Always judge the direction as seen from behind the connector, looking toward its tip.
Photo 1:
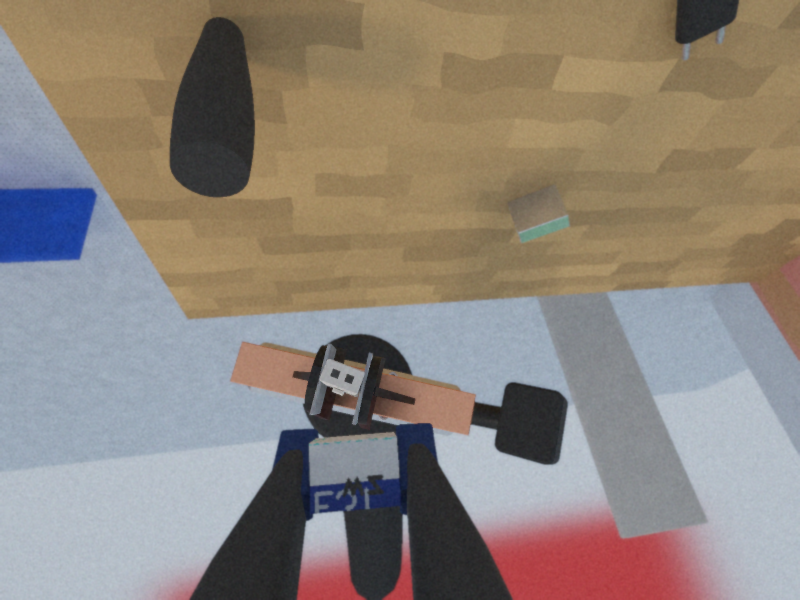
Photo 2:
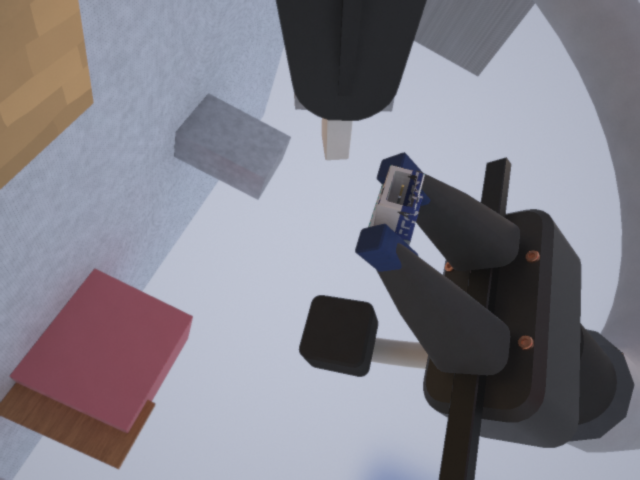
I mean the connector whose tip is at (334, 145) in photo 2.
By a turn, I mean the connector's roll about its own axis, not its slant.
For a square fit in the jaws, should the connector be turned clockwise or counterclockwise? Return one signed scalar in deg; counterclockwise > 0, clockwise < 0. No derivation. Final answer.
-7

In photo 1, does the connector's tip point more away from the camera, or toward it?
Toward
